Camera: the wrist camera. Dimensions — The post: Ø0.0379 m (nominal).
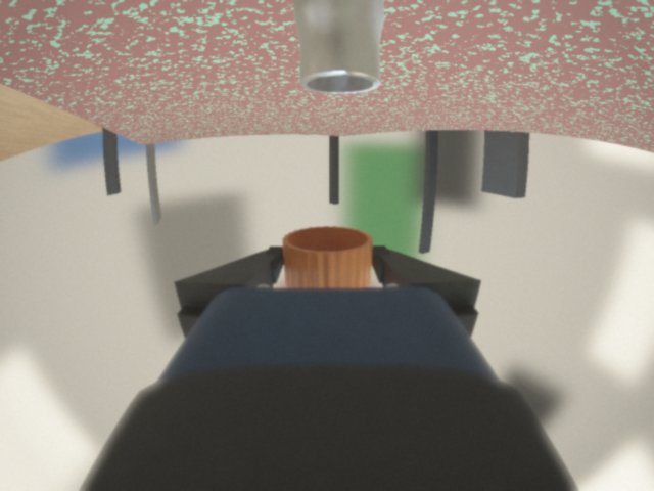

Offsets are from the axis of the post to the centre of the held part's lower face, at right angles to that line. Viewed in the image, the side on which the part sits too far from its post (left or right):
Left

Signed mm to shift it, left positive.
-6.1 mm

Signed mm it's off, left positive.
6.1 mm

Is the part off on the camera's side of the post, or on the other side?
the camera's side

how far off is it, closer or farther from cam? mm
closer, 4.3 mm

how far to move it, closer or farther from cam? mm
farther, 4.3 mm
